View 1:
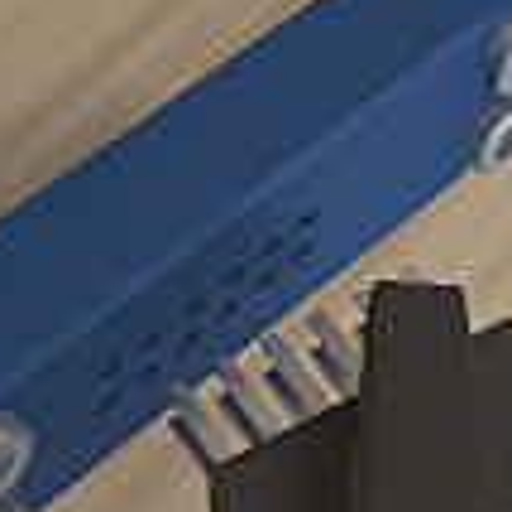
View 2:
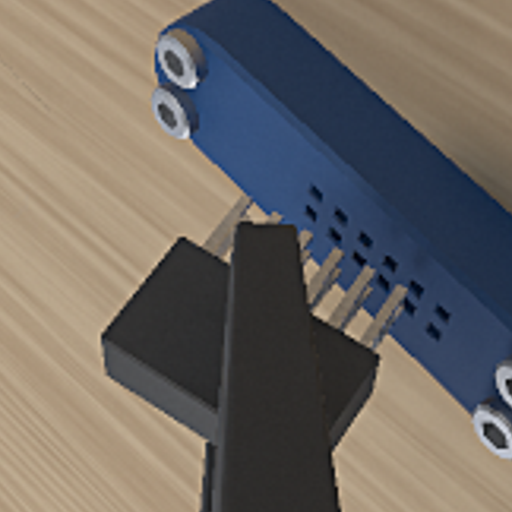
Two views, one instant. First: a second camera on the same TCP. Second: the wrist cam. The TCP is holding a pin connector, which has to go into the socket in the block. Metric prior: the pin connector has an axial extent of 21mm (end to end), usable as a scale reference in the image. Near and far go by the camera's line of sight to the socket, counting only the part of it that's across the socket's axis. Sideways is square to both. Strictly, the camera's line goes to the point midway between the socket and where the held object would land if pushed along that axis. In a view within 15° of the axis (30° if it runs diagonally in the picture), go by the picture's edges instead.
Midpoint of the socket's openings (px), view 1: [210, 312]
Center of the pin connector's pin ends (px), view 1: [292, 346]
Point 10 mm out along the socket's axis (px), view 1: [323, 409]
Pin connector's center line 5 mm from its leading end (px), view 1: [334, 398]
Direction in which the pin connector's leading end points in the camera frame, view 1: [-0.55, -0.61, 0.56]
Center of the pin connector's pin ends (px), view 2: [322, 252]
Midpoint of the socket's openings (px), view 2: [373, 261]
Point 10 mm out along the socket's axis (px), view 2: [300, 316]
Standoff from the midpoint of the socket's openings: 4.5 mm
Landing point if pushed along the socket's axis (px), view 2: [355, 228]
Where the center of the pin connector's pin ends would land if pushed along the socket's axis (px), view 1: [243, 304]
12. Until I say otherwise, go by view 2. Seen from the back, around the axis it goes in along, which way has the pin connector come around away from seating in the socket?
Counterclockwise
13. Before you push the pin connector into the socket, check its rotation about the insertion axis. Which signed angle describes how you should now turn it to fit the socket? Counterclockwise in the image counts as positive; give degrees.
-2°
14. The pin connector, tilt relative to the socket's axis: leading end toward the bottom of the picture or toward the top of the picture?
Up
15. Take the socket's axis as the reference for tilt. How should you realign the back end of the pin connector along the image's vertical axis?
Tilt it up
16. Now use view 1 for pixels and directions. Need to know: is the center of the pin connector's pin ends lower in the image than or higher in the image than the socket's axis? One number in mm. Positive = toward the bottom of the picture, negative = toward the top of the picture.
-1.8
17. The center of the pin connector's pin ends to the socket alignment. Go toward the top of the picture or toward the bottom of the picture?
Down
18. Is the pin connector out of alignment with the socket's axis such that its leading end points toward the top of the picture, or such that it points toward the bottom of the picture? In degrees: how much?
Up, 9°
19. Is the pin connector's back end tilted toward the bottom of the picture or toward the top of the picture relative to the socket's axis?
Down
